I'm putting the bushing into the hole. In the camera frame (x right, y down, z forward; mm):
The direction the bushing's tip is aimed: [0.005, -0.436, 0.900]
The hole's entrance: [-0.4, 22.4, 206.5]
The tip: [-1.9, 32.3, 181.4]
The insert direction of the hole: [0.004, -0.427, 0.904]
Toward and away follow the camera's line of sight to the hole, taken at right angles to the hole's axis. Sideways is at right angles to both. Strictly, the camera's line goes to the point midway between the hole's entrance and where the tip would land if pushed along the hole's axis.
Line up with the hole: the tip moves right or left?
right
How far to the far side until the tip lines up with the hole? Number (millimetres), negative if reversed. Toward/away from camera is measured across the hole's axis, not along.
+1.8
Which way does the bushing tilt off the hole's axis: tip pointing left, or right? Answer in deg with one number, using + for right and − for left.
0
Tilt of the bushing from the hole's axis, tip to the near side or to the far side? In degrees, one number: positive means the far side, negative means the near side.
-1
